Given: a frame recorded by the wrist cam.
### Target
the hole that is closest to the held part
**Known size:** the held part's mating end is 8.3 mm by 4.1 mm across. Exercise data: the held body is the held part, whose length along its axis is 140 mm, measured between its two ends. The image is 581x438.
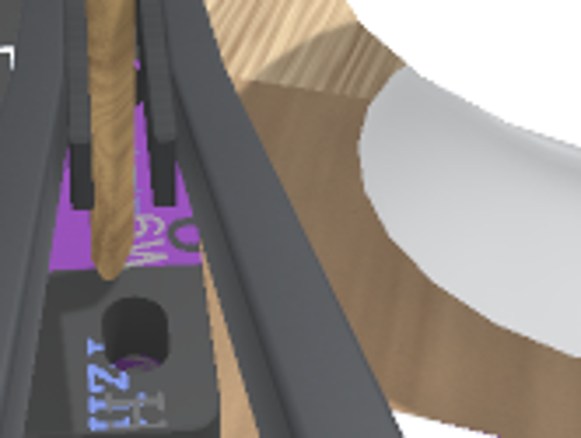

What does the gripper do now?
Turn the held part 30.1° anticlockwise, as seen from its top. Shift the held part 2.6 mm to the right and 9.3 mm nearer to the camera. Then slide it straight in.
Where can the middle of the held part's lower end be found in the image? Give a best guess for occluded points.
[113, 267]
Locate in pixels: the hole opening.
[135, 333]
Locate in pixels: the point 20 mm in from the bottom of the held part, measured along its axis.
[112, 156]
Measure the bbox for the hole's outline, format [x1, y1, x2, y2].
[101, 296, 169, 373]
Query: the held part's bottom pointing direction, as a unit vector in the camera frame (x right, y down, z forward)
[0.04, 0.84, 0.54]
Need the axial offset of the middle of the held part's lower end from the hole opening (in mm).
3.0 mm
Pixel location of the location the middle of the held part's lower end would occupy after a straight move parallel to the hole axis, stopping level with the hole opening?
[114, 282]
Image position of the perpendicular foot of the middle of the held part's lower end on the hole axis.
[134, 318]
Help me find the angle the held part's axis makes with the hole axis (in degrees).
2.7°
